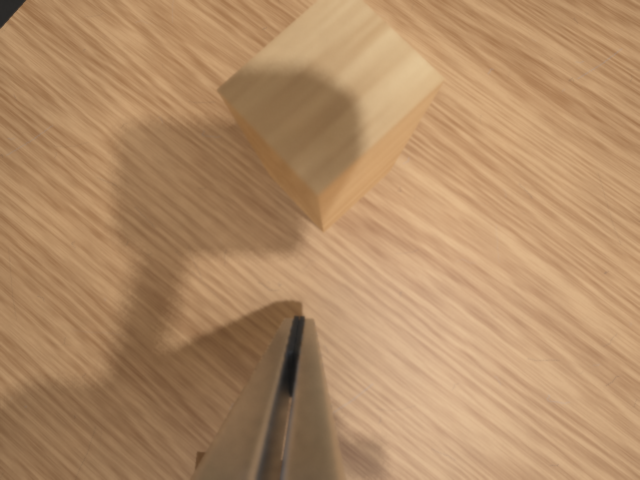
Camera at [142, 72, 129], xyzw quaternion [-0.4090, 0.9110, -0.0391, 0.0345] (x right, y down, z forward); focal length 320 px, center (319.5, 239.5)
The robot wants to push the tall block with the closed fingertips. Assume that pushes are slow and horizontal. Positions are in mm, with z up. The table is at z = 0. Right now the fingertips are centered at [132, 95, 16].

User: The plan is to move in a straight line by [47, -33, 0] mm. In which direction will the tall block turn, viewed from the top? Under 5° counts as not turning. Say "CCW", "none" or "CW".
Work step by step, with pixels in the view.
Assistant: The push goes from [300, 336] to [282, 176].
In the view, it goes mostly up.
The center of mass is at [329, 143]. Projected to the push's height, it's at [329, 161].
The push's line passes left of the center of mass.
Pushing up, left of the center of mass, turns it clockwise.
Answer: CW
